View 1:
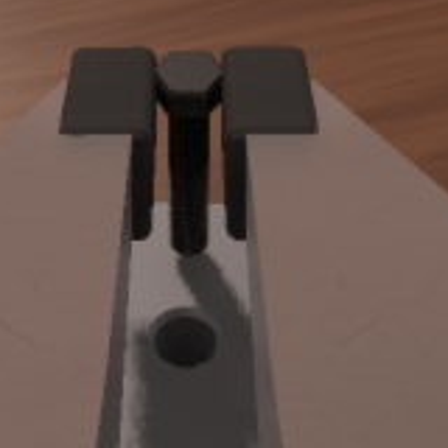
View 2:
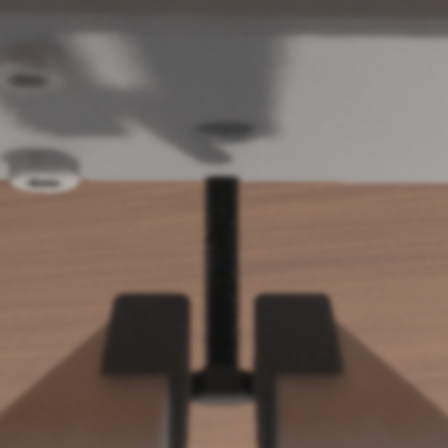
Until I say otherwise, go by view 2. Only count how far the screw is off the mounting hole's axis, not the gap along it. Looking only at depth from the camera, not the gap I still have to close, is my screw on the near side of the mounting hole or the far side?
It's on the far side.

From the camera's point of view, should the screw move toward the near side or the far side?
Toward the near side.

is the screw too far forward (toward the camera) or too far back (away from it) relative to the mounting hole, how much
too far back, 7.8 mm

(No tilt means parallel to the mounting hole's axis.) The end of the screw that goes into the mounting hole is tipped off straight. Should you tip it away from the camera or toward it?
away
